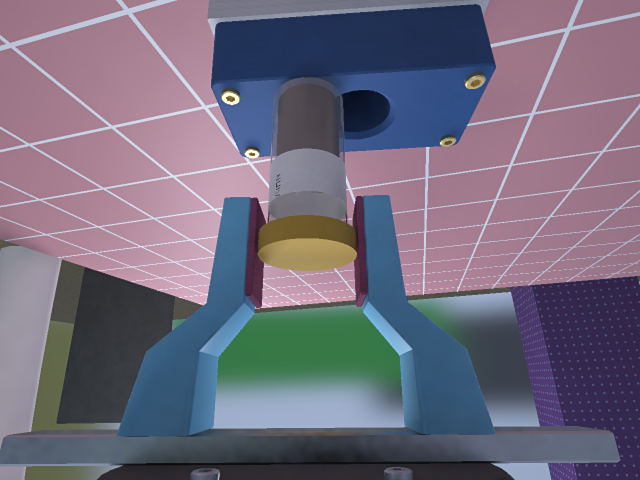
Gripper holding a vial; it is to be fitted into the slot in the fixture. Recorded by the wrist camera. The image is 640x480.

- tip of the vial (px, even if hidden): (308, 101)
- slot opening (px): (358, 117)
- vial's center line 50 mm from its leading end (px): (307, 248)
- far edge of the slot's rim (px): (357, 136)
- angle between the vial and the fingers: 0°
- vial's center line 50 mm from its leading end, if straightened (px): (313, 250)
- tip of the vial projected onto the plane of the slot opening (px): (307, 93)
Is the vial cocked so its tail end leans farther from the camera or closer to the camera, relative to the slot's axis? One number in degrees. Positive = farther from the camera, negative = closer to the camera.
-1
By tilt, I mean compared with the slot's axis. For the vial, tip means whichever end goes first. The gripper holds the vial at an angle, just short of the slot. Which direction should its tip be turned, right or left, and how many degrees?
Left, 2 degrees
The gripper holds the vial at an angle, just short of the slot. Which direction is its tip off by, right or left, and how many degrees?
Right, 2 degrees
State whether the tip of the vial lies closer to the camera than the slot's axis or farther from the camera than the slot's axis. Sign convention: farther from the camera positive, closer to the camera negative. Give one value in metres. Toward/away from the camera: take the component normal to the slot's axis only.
-0.014
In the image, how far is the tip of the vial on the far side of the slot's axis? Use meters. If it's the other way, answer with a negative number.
-0.014
